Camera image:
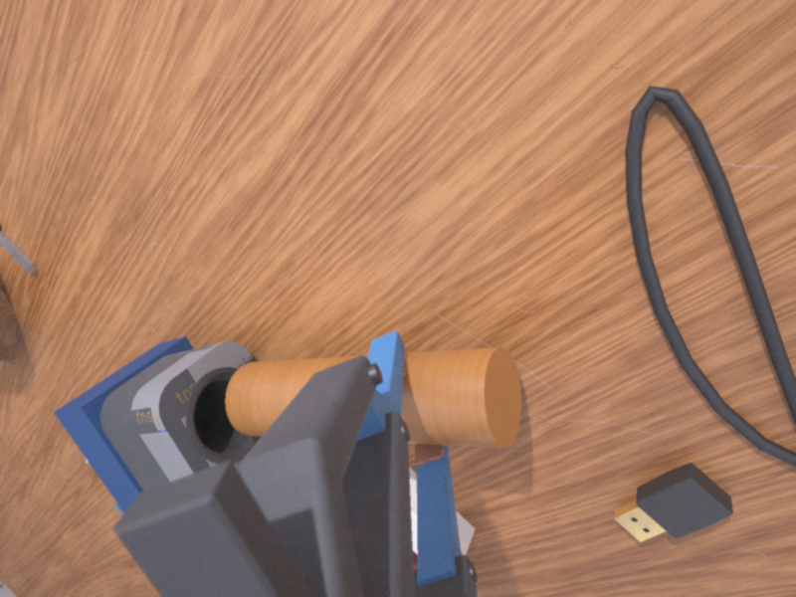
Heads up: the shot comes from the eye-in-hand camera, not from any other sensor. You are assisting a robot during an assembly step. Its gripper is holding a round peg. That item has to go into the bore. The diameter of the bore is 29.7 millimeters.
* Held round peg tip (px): (254, 398)
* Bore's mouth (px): (229, 414)
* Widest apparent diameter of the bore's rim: 76 px
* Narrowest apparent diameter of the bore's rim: 61 px
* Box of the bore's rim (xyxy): [197, 377, 258, 453]
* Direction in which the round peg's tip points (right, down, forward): [-0.84, 0.10, 0.53]
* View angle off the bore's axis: 39°
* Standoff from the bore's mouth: 6.3 mm
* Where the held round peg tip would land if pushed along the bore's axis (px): (244, 400)
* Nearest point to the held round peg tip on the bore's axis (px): (240, 413)

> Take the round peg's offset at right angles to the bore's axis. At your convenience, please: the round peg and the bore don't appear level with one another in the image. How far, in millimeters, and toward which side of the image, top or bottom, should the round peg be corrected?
Toward the bottom, 5.0 mm

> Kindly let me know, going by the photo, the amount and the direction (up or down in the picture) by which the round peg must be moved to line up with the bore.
Down, 5.0 mm

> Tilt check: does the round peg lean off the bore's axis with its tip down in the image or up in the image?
Up

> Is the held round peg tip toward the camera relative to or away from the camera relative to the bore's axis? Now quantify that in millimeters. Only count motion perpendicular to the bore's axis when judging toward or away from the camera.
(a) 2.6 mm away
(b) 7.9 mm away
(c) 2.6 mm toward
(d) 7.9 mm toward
b

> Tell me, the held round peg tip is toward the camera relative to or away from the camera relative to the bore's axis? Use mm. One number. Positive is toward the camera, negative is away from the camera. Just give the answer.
-7.9

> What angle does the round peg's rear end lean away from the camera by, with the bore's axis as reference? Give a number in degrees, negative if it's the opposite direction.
+1

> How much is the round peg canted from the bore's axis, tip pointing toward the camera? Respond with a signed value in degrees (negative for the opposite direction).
+1
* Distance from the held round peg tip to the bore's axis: 9.3 mm
